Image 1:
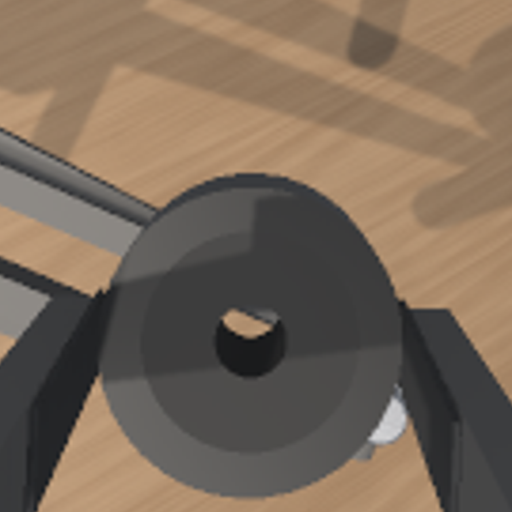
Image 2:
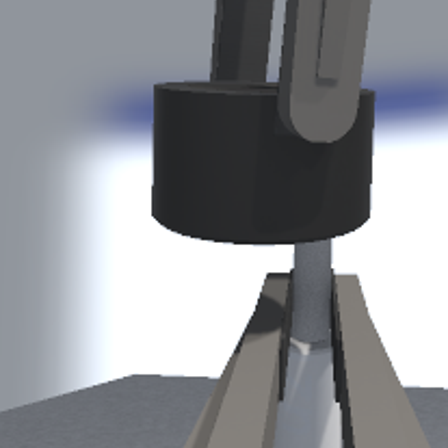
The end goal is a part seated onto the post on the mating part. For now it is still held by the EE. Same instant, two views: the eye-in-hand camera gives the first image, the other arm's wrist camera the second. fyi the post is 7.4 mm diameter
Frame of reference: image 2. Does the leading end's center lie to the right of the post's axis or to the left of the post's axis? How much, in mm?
left, 8.8 mm
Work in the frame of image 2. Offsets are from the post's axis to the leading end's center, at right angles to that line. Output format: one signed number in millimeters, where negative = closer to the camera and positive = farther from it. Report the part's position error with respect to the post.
-22.5
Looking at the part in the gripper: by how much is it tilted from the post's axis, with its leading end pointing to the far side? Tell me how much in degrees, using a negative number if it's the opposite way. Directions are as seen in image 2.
-0.9
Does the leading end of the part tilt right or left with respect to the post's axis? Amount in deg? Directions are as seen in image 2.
left, 0.6°
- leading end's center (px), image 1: (250, 304)
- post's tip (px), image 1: (381, 418)
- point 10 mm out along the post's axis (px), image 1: (390, 441)
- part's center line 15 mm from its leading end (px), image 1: (250, 331)
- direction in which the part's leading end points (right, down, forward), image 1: [-0.05, 0.08, 1.00]
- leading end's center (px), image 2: (262, 214)
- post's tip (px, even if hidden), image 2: (313, 225)
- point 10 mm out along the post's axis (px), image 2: (314, 174)
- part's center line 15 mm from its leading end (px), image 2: (265, 119)
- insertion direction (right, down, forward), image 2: [-0.03, 1.00, 0.08]
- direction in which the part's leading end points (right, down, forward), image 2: [-0.04, 1.00, 0.06]
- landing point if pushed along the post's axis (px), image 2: (261, 266)
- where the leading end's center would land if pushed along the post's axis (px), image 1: (251, 293)
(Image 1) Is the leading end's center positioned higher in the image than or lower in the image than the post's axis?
higher
